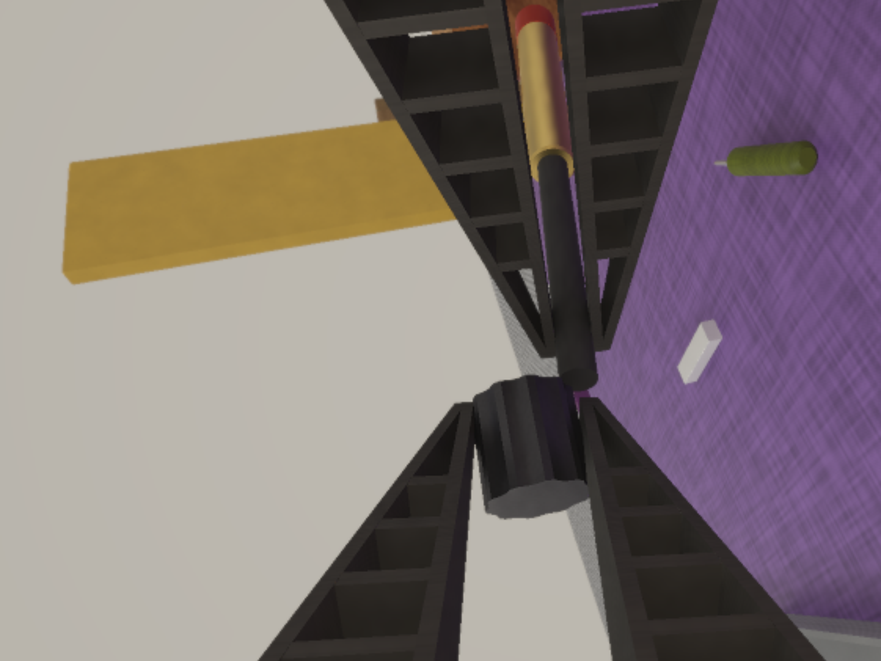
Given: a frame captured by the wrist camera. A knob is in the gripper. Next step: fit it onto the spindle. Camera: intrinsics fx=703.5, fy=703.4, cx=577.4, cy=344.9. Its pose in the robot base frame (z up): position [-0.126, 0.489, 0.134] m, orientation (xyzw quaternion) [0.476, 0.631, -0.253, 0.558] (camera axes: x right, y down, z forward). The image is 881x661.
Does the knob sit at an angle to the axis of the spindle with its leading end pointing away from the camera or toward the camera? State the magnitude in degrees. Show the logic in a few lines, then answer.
If it were straight, the knob would be seen about 55° from end-on
It's seen about 64° from end-on
Its back end leans 64 - 55 = 9° away from the camera, so its leading end points toward the camera
So: Toward, 9 deg
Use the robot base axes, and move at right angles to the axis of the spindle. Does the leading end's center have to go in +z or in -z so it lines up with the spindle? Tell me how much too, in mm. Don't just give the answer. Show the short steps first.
Move right ≈ 11.4 mm, along [0.02, 0.24, -0.97]
Move away from the camera ≈ -0.4 mm, along [0.92, -0.39, -0.08]
z: 11.4 × -0.97 + -0.4 × -0.08 = -11.0 mm
So: -z, 11.0 mm
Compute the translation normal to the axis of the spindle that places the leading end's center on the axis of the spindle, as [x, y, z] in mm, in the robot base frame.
[-0.2, 2.9, -11.0]
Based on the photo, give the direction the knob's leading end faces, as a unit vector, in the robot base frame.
[-0.54, -0.83, -0.11]
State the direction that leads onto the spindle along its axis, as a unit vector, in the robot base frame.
[-0.40, -0.89, -0.23]
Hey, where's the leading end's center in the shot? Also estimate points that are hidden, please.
(521, 399)
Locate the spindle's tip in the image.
(578, 380)
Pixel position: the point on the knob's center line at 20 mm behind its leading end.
(539, 497)
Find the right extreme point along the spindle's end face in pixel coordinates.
(598, 378)
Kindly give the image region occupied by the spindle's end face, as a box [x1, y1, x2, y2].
[558, 367, 598, 391]
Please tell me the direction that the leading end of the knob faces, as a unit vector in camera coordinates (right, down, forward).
[-0.20, -0.85, 0.49]
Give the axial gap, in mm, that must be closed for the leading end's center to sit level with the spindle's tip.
3.1 mm
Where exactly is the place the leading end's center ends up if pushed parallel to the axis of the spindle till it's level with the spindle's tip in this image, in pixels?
(521, 386)
